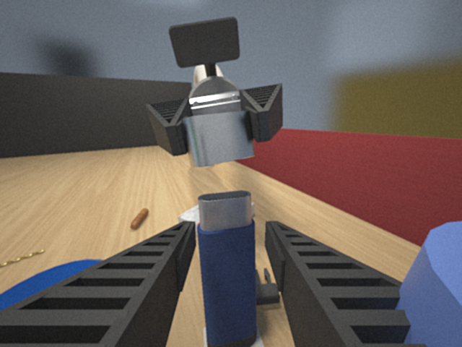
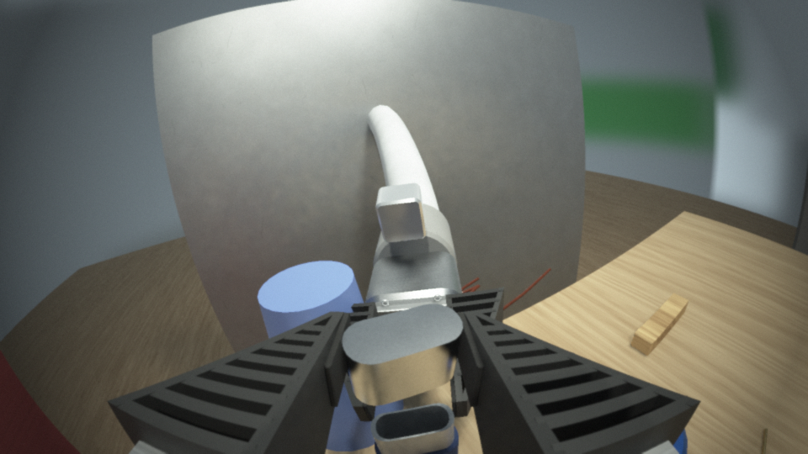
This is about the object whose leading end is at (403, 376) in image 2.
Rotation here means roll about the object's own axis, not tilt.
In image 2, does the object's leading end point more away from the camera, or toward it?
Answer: away
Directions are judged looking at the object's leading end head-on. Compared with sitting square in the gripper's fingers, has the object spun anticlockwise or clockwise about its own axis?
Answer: clockwise
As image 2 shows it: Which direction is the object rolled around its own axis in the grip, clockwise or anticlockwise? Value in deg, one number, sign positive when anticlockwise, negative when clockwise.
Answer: 21.2
